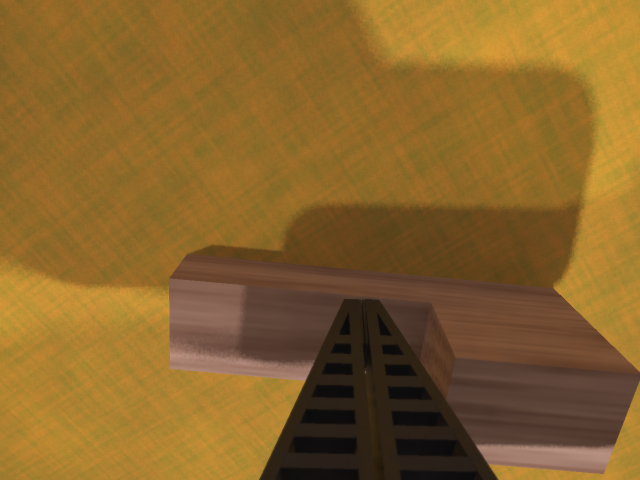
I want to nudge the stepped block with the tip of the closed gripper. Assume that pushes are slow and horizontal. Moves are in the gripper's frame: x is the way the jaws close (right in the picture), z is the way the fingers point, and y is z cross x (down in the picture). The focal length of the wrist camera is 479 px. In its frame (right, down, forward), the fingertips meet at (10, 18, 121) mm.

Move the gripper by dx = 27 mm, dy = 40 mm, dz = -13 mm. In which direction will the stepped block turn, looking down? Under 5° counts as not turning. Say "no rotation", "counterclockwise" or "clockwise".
counterclockwise

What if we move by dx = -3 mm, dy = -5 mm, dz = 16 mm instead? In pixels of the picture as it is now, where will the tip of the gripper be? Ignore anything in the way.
(347, 254)
